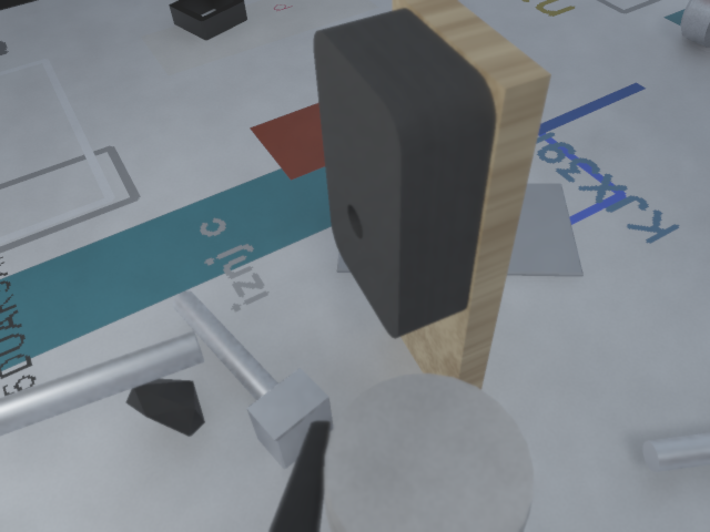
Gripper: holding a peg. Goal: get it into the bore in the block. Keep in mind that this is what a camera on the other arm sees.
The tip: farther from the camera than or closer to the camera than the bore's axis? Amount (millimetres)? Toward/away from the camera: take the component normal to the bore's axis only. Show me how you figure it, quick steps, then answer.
Tip at [198, 346], bore at [355, 221]
Gap along the axis ≈ 39.8 mm
Pushed straight in, it lands at [357, 285]
Its miss has a component of 19.9 px farther from the camera
Scale that way ≈ 1.1 px/mm
Offset = 19.9 / 1.1 = 18.1 mm
Answer: 18.1 mm farther
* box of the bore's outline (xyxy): [347, 204, 362, 238]
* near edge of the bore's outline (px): [359, 219]
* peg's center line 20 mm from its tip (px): [110, 377]
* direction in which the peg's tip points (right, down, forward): [0.92, -0.32, 0.23]
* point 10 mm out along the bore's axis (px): [312, 237]
